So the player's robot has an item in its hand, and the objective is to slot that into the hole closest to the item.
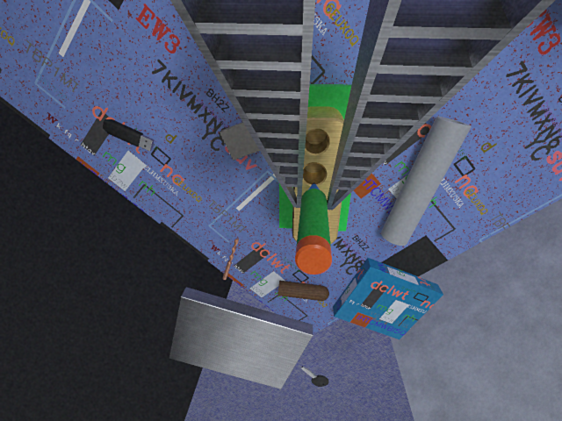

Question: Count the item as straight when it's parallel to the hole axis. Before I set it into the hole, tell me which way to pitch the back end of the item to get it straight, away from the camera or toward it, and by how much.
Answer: Away from the camera by 3°

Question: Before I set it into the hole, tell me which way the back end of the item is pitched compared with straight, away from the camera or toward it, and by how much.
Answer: Toward the camera by 3°
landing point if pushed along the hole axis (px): (313, 176)
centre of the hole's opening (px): (313, 174)
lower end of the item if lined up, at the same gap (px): (314, 181)
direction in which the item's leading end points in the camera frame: [0.11, -0.44, 0.89]
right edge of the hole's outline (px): (325, 174)

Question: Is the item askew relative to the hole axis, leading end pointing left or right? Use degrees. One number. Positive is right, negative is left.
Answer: 1
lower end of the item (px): (314, 183)
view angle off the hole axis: 21°
